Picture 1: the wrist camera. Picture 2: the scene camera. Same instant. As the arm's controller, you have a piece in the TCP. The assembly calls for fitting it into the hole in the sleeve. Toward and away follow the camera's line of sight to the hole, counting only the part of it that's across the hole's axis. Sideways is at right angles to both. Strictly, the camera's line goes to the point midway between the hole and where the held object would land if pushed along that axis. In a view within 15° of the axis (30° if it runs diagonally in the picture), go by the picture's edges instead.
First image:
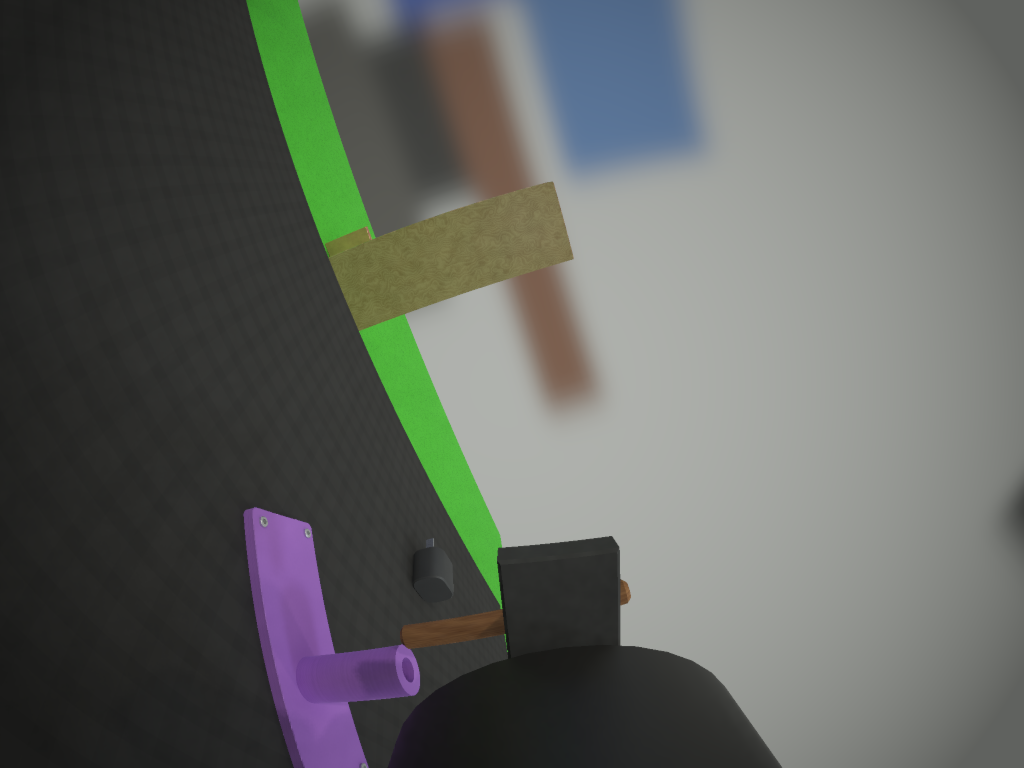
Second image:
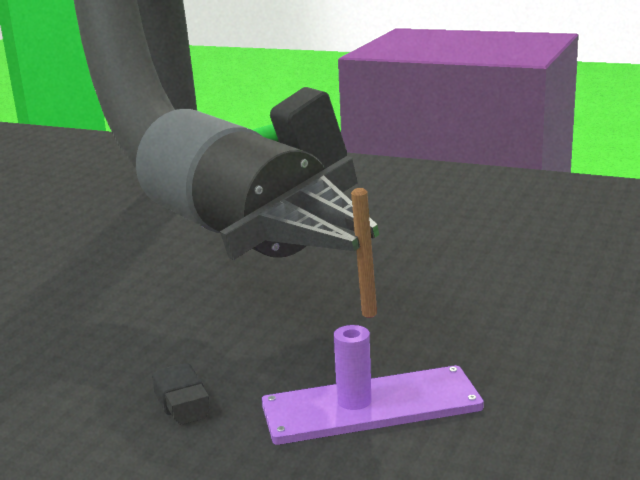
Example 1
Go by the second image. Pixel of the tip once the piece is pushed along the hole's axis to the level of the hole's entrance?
[370, 323]
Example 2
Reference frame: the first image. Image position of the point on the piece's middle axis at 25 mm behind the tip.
[474, 627]
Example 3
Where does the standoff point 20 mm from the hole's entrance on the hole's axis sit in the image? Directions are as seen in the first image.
[460, 660]
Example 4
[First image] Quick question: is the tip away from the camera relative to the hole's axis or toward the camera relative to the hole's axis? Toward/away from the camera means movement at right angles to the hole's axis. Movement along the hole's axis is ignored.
Toward
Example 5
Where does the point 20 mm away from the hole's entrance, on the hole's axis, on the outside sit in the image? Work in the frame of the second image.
[350, 301]
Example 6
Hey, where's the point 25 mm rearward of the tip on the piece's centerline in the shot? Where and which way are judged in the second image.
[366, 275]
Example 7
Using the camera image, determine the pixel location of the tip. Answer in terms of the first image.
[403, 637]
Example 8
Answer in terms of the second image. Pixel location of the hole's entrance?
[351, 333]
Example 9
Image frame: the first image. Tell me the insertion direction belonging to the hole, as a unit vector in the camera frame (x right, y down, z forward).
[-0.95, 0.31, 0.01]
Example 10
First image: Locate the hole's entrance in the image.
[408, 669]
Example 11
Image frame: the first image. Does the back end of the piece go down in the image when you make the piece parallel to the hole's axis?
No
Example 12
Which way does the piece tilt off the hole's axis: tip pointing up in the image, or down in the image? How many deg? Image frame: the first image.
3 degrees up
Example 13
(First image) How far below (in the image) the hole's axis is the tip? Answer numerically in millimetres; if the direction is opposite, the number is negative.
-11.9
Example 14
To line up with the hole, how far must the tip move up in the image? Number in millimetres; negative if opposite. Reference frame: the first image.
-11.9
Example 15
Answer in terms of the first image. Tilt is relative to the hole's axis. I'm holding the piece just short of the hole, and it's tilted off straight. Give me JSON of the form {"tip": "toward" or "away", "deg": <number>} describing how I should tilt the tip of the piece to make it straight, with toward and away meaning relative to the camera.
{"tip": "away", "deg": 2}
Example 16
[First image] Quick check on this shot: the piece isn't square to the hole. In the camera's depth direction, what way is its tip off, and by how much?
Toward the camera, 2°
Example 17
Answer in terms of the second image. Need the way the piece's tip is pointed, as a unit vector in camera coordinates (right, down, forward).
[0.10, 0.90, 0.43]
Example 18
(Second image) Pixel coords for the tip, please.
[369, 315]
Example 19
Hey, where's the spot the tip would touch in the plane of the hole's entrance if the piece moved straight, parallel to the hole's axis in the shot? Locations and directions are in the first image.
[389, 639]
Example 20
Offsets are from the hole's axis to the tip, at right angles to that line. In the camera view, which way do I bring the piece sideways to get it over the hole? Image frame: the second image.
To the left
